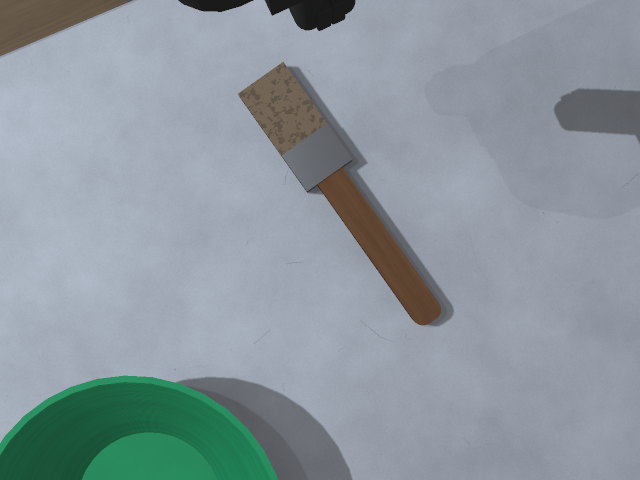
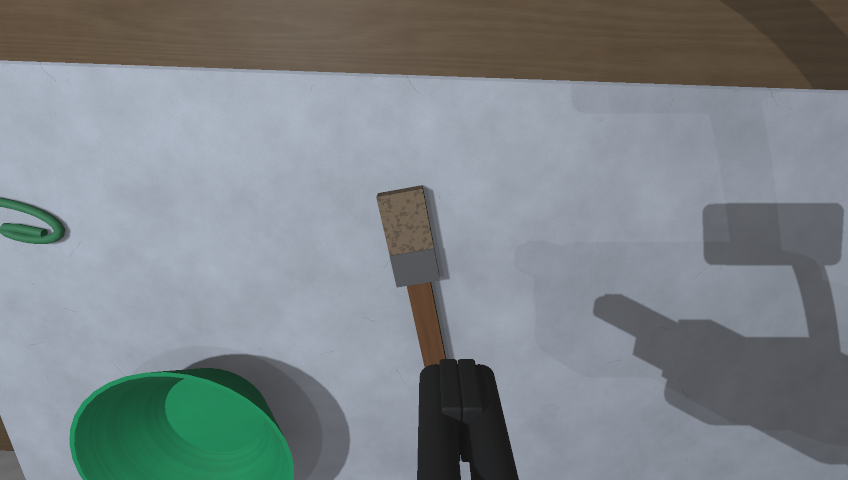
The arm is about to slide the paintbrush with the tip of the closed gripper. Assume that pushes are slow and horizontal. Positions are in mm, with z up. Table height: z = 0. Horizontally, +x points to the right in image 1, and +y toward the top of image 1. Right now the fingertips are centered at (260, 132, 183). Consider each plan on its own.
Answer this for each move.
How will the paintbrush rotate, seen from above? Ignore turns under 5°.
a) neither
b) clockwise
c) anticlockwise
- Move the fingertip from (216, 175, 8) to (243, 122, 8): a
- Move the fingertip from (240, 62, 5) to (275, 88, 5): b
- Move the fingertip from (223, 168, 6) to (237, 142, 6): a
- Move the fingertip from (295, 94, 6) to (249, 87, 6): c
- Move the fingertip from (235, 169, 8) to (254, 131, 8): a
